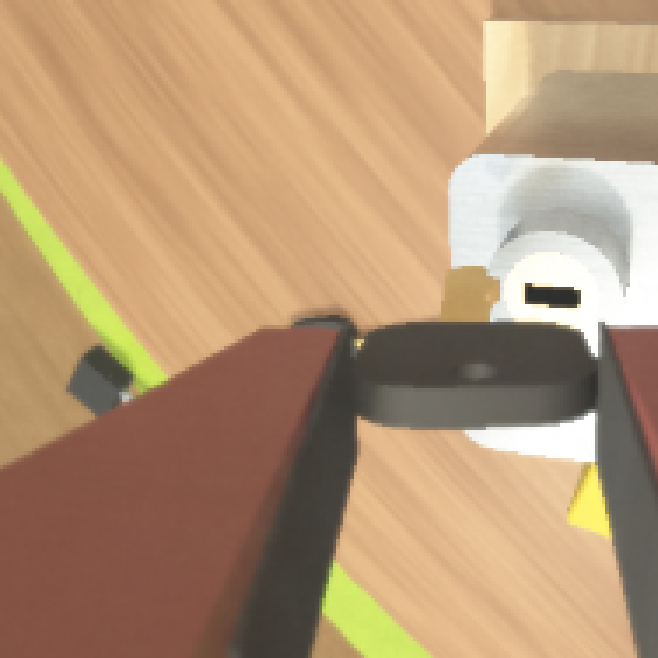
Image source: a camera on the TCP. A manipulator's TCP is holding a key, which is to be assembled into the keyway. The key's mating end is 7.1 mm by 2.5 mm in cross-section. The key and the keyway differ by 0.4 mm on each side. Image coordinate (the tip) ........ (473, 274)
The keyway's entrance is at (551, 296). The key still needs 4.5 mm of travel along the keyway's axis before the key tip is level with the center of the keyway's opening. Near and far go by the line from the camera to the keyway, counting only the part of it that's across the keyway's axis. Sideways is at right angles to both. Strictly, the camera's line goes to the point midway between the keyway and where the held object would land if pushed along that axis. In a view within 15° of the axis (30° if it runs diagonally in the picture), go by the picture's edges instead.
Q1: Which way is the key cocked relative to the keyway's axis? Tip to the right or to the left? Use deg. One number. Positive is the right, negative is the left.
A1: -8
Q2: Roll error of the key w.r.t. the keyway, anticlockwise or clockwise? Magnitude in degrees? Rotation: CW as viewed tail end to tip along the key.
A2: 1° anticlockwise
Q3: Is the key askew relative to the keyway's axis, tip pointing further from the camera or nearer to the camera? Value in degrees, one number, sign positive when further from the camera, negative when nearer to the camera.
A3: +20
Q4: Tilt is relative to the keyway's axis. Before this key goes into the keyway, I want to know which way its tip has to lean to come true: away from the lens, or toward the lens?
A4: Toward the lens
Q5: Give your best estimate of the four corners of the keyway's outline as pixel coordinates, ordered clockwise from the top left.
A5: (523, 283), (580, 288), (580, 309), (523, 304)
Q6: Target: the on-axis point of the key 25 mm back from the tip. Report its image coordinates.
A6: (474, 321)
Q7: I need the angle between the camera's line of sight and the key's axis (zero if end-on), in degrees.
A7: 12
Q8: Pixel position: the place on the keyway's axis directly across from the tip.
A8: (545, 311)
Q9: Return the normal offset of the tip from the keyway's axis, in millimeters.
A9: 10.7
